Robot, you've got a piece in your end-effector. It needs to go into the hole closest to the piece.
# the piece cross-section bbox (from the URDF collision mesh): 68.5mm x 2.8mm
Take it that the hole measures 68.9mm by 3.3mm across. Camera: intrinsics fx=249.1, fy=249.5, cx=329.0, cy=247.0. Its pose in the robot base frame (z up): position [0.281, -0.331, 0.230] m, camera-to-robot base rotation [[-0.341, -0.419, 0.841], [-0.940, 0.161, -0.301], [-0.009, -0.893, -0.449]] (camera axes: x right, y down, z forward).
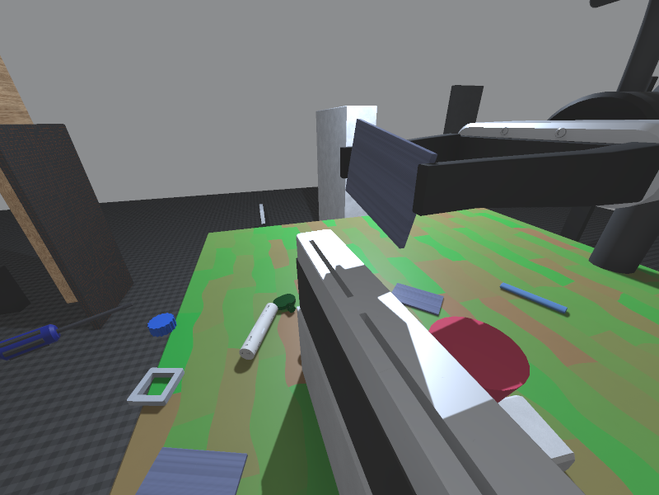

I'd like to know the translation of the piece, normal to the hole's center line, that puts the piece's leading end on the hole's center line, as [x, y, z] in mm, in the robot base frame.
[-0.1, 26.8, 0.0]
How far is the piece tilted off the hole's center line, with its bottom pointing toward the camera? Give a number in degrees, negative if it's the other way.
-8
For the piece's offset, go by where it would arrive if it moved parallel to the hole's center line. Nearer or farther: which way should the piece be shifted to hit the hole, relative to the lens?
Nearer
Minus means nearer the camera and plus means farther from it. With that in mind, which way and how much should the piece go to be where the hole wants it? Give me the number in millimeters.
-11 mm
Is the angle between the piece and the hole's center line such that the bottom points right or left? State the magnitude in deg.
Left, 8 deg
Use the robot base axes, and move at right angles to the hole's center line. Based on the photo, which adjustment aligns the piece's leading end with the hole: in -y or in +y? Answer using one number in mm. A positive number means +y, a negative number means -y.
27
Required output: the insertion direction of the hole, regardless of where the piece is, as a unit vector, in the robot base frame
[0.00, 0.00, -1.00]
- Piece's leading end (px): [369, 214]
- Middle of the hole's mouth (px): [327, 263]
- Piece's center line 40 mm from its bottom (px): [386, 142]
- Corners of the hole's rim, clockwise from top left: [308, 240], [313, 240], [353, 296], [347, 297]
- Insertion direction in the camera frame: [0.01, 0.89, 0.45]
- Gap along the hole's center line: 27 mm
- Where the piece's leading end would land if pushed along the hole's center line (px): [366, 255]
